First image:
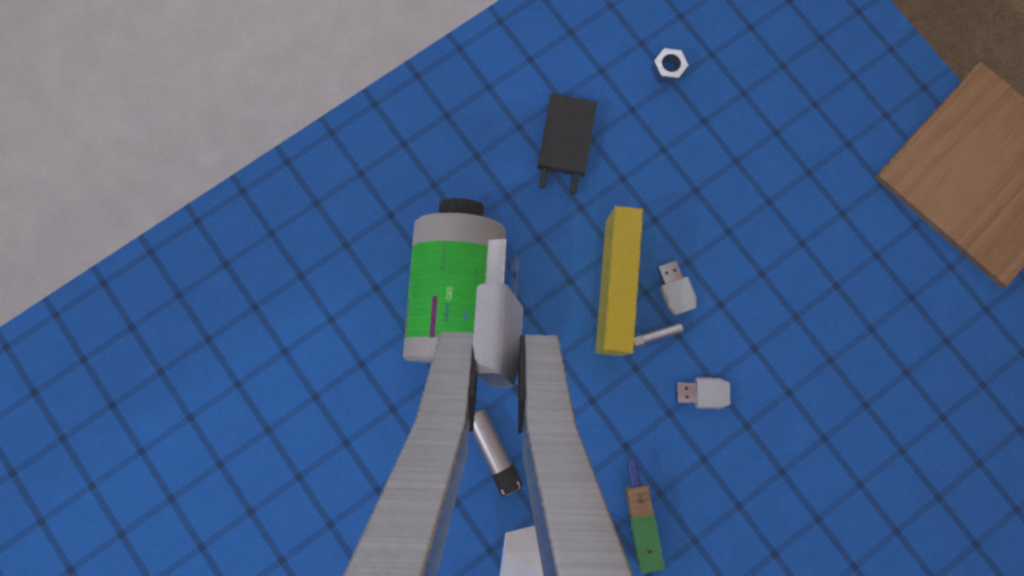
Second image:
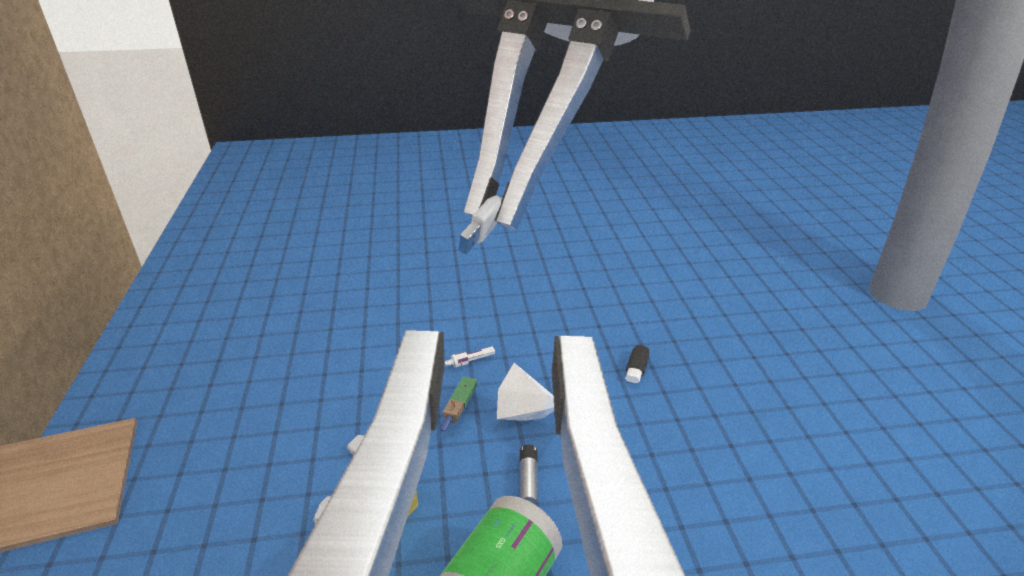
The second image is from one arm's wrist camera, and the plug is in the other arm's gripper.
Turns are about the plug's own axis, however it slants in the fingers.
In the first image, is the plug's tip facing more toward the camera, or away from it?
Away

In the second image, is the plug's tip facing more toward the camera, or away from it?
Toward

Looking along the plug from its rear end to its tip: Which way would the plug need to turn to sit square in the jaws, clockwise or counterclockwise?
Clockwise
